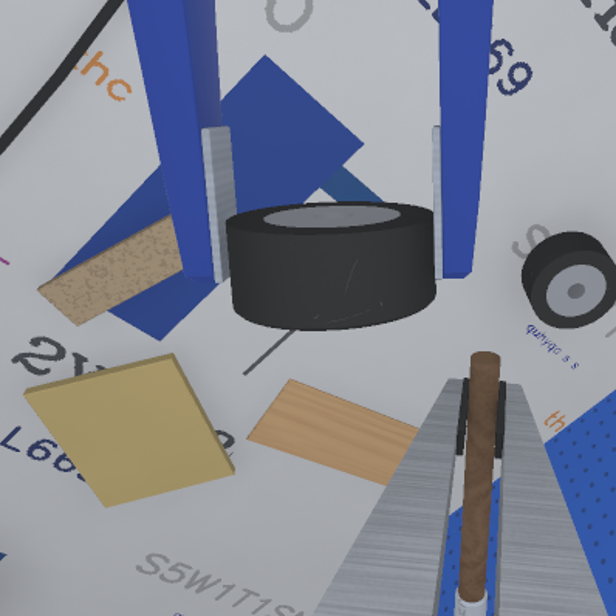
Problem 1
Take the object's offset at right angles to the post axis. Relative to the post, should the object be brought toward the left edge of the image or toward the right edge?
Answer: It should be brought toward the right edge.
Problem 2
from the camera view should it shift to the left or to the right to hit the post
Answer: to the right
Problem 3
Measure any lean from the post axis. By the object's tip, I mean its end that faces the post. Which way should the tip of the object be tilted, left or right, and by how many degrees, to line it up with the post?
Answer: Left, 3 degrees
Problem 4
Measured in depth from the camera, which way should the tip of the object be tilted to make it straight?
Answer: Away from the camera
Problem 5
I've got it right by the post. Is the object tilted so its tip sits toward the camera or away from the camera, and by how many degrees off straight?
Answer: Tip toward the camera, 5°
